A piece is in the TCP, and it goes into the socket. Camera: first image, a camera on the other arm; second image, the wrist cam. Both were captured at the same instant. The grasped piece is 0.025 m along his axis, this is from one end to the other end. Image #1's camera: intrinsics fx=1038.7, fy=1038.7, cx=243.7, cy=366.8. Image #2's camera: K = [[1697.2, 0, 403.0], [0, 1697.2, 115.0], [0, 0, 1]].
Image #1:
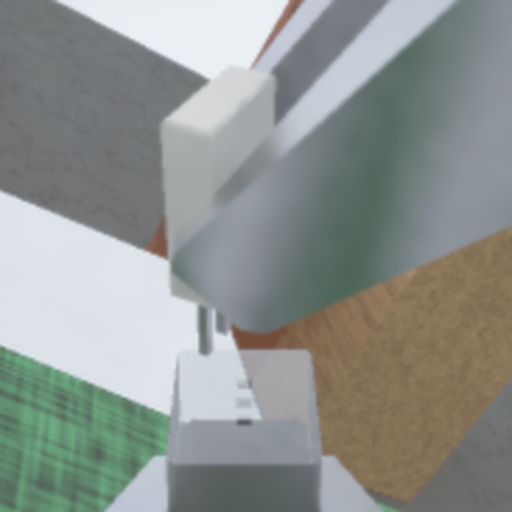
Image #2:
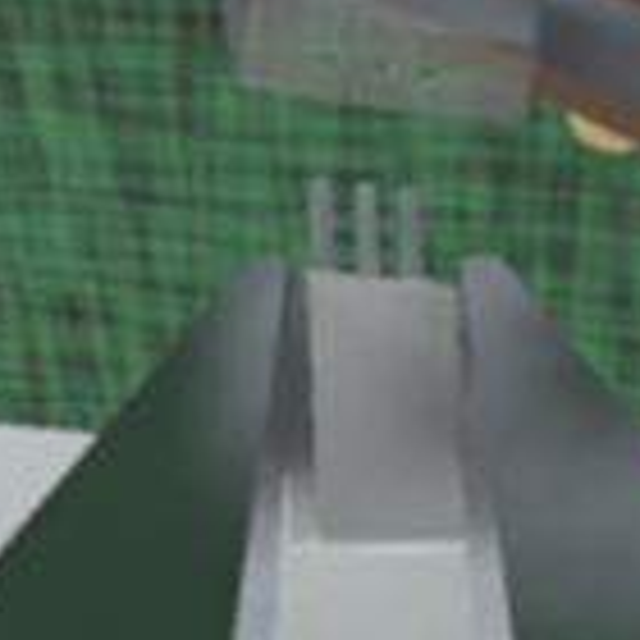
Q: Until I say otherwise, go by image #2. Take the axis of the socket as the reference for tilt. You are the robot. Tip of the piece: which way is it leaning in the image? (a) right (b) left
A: b

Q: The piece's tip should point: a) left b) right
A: b
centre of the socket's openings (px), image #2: (379, 68)
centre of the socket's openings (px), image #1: (244, 401)

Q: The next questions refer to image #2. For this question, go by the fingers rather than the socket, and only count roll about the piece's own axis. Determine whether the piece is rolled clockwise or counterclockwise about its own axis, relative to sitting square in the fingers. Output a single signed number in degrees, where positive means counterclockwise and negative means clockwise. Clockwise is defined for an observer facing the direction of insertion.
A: -27
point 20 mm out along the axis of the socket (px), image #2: (336, 338)
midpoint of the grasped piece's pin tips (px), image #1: (223, 331)
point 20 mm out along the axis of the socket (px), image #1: (244, 219)

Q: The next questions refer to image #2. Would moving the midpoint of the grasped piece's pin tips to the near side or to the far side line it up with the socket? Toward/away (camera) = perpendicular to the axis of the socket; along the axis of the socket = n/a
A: near side

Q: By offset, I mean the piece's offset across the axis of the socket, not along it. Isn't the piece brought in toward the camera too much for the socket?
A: No
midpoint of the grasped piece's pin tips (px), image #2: (363, 185)
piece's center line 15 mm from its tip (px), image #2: (375, 394)

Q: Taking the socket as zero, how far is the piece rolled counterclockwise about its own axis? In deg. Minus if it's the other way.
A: -28

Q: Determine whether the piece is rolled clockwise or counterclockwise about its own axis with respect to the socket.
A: clockwise
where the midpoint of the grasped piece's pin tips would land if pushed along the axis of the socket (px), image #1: (224, 401)
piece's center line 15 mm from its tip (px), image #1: (221, 201)
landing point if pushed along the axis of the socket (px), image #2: (380, 79)

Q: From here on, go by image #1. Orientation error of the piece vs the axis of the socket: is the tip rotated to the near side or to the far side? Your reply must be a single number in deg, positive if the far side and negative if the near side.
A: +12

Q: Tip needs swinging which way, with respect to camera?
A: Toward the camera.
